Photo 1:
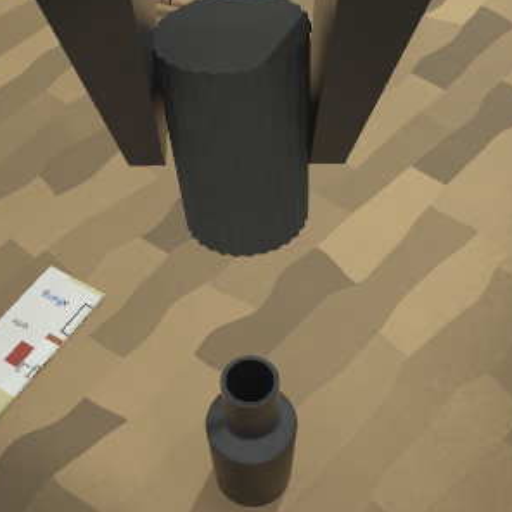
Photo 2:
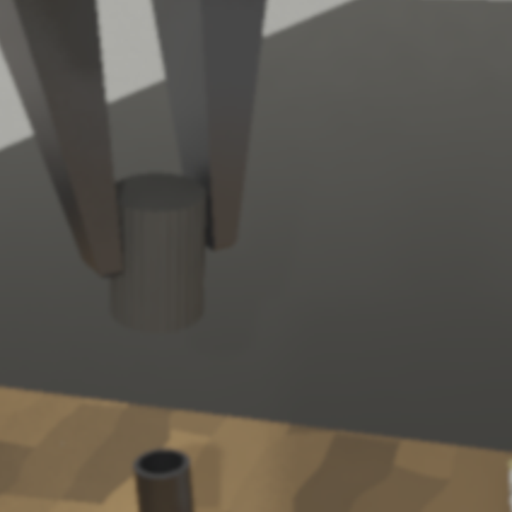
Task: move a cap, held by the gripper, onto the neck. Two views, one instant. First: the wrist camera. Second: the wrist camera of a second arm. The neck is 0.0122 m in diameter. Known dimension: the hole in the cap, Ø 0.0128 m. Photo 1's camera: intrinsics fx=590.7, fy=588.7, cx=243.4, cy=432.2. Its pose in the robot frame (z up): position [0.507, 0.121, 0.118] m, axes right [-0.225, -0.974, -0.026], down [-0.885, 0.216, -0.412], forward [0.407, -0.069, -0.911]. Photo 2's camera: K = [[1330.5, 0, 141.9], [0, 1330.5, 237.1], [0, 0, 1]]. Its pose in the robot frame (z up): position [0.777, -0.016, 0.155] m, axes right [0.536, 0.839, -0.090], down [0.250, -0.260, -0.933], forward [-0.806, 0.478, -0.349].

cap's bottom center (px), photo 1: (247, 214)
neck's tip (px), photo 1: (249, 380)
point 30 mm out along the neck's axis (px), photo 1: (246, 287)
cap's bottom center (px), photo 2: (156, 310)
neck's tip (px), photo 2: (161, 462)
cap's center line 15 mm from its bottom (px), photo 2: (157, 241)
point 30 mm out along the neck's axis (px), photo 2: (149, 333)
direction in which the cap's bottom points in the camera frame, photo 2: [0.00, 0.90, 0.43]
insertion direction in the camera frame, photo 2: [0.09, 0.93, 0.35]
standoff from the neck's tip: 38 mm
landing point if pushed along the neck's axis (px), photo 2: (172, 478)
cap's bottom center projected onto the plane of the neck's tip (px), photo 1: (250, 349)
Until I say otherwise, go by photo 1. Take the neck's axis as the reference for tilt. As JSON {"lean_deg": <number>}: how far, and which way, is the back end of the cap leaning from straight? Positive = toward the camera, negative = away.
{"lean_deg": -7}
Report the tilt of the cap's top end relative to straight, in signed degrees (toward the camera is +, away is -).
-7°
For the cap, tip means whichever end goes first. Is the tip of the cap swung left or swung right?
It's swung right.
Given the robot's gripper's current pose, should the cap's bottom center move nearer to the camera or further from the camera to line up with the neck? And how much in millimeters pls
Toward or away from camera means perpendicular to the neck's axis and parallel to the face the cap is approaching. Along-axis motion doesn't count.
7 mm nearer
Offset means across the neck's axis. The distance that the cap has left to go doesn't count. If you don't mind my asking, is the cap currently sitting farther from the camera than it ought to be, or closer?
farther
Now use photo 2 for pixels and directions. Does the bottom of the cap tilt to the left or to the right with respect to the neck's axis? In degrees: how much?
5° left
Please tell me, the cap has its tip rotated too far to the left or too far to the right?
Too far to the left.
